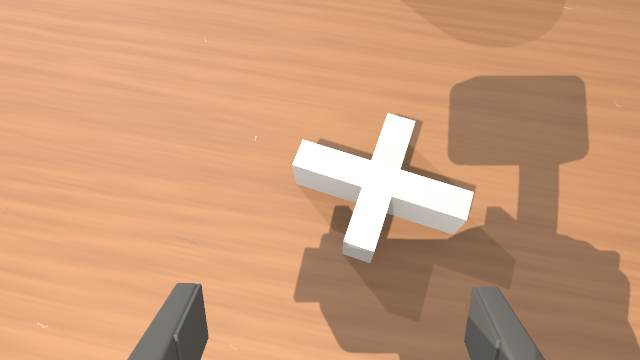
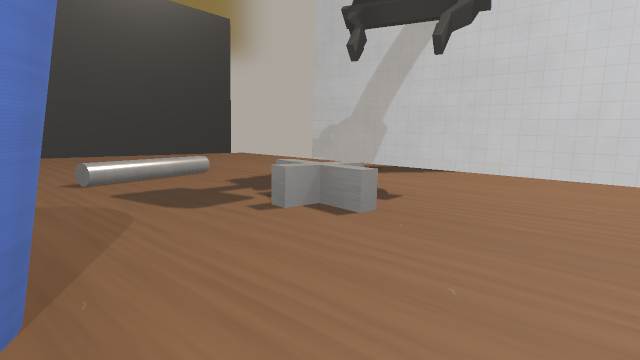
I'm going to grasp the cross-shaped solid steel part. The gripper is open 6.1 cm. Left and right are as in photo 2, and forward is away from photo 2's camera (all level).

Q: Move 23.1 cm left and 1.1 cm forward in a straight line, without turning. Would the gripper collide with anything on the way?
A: No.
